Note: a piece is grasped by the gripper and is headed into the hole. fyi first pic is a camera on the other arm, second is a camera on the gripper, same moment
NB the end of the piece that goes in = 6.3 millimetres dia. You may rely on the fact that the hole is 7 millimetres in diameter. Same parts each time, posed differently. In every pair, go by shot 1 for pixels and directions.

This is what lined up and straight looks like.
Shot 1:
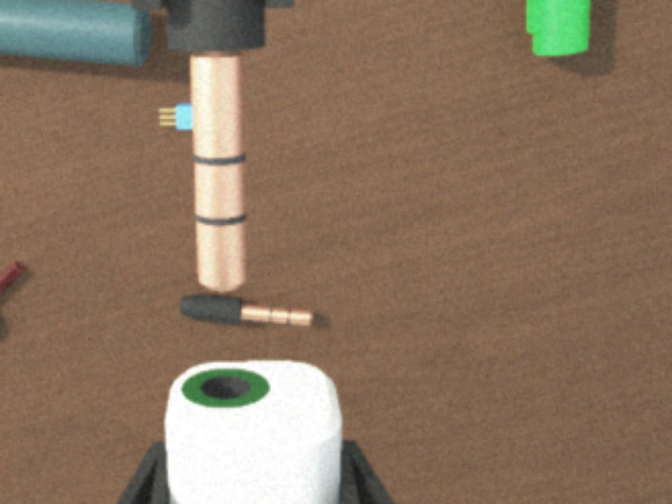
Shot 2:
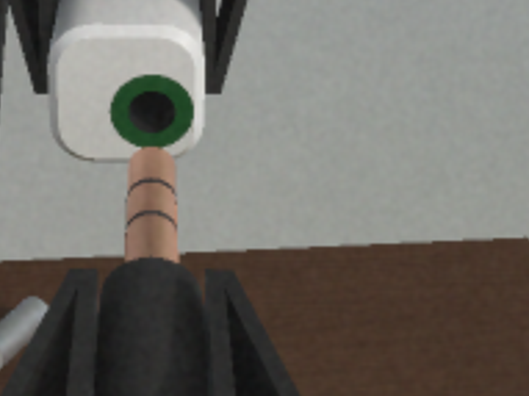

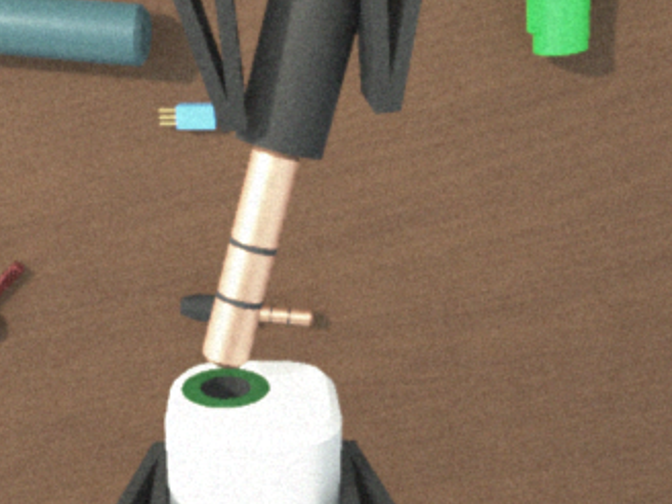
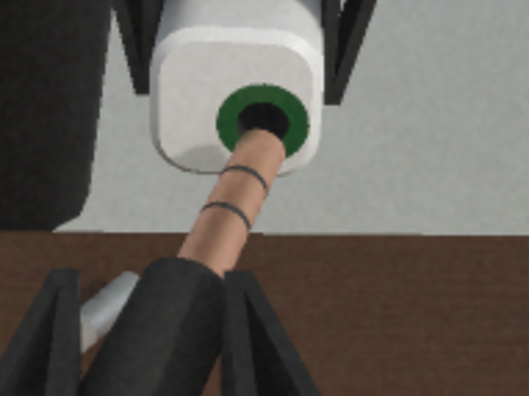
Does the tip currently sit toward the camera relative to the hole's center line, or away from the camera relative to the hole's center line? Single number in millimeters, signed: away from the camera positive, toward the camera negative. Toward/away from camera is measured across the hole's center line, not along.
1.3

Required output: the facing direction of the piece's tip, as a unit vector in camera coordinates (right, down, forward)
[-0.24, 0.93, 0.28]

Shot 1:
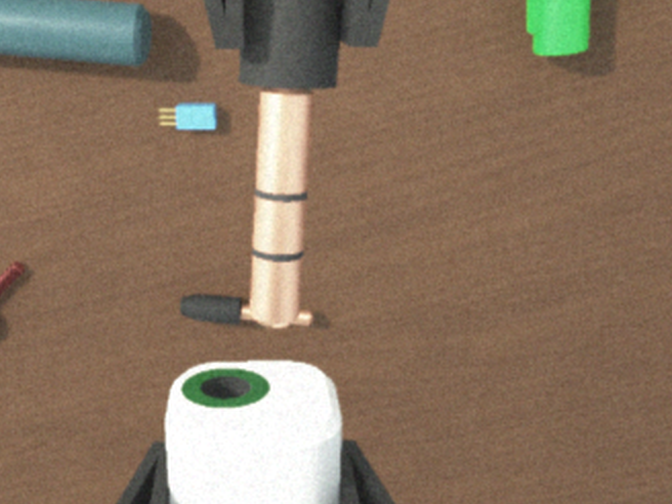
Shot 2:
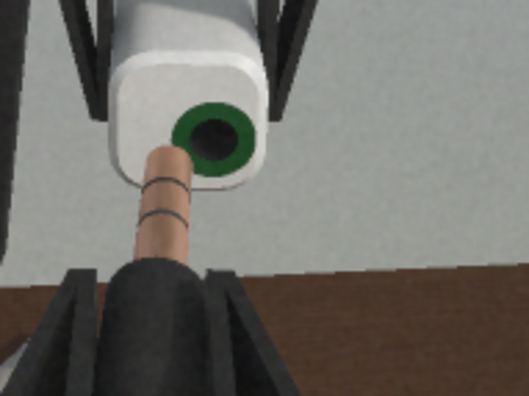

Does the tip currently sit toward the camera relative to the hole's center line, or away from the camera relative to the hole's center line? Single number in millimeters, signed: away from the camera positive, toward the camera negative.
-2.4

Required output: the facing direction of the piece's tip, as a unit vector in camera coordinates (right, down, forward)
[-0.04, 0.94, 0.34]

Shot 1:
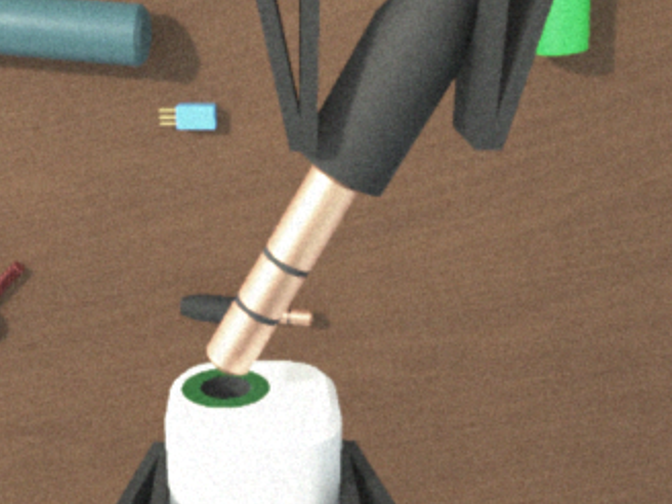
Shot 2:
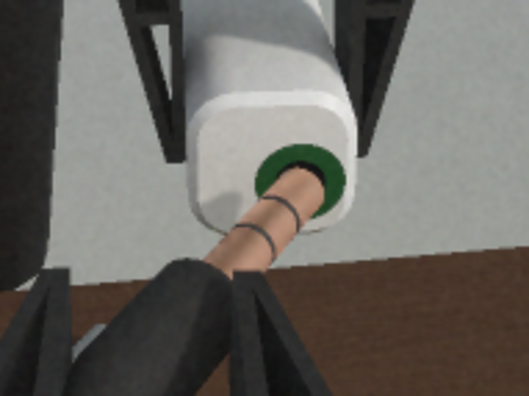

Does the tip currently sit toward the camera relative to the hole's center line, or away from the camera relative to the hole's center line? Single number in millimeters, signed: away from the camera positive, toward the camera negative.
-2.2

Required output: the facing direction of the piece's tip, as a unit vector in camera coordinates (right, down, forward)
[-0.47, 0.80, 0.38]

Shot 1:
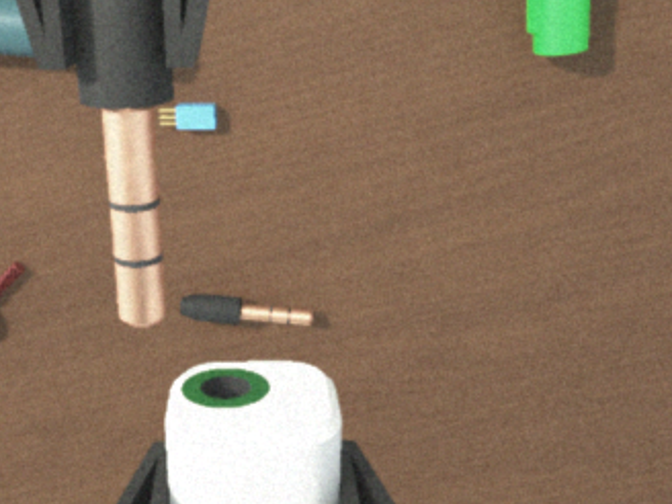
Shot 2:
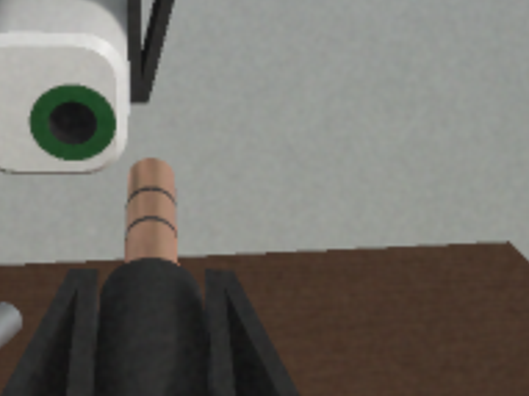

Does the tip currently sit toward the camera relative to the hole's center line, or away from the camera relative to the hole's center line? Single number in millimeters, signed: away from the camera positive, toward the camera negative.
4.2

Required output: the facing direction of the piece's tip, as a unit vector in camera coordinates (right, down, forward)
[0.02, 0.91, 0.42]
